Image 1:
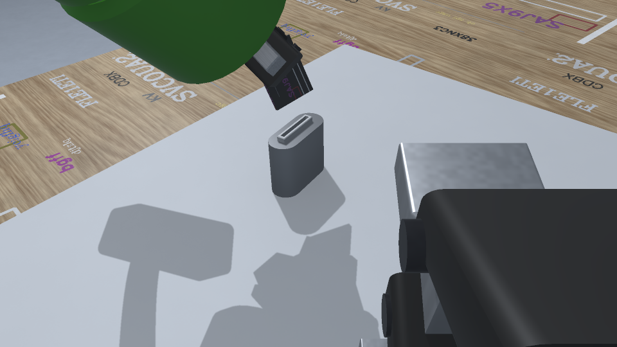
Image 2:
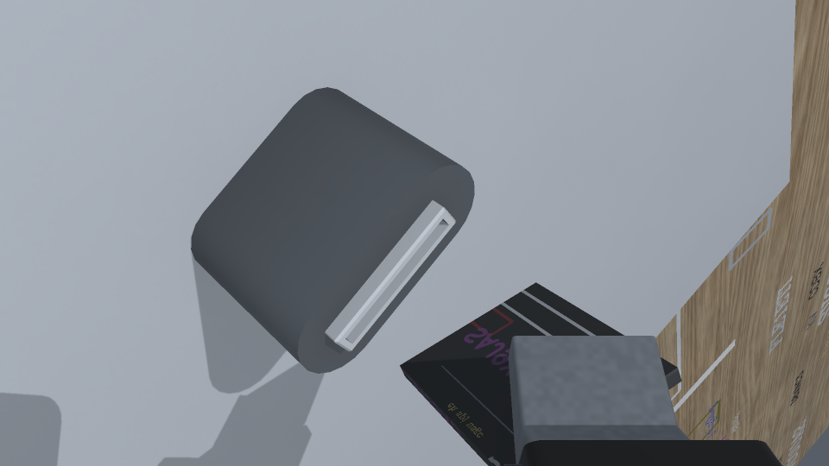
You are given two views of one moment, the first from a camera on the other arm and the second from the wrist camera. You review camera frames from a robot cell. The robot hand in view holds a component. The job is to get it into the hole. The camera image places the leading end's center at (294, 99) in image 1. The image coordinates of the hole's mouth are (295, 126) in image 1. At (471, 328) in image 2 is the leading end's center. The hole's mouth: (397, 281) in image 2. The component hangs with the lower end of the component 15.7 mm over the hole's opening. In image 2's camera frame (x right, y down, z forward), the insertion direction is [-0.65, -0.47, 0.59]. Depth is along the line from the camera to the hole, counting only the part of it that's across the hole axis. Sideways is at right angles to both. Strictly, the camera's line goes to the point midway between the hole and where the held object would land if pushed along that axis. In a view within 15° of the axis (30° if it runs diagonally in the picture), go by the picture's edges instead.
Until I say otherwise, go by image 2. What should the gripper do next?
Tilt the component's tail end 26° away from the viewer, pivoting on its leading end. Roll it 22° anticlockwise, as seen from its tail end. Move the component 1.2 mm toward the bottom of the picture. Then guide it straight in.
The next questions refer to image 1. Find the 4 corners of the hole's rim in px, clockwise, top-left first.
(280, 135), (305, 115), (309, 116), (283, 136)
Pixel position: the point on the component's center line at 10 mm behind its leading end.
(287, 83)
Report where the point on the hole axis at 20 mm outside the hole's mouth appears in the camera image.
(293, 93)
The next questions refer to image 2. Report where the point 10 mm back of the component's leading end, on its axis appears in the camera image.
(504, 354)
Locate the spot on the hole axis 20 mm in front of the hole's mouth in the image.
(487, 351)
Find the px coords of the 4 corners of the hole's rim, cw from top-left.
(443, 218), (449, 225), (352, 343), (345, 339)
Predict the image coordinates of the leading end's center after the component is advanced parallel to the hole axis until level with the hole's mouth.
(402, 274)
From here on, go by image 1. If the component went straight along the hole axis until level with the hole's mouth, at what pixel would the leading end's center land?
(296, 124)
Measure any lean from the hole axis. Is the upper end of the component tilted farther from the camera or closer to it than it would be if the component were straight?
farther
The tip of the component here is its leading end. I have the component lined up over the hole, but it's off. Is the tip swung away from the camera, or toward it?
Toward the camera.
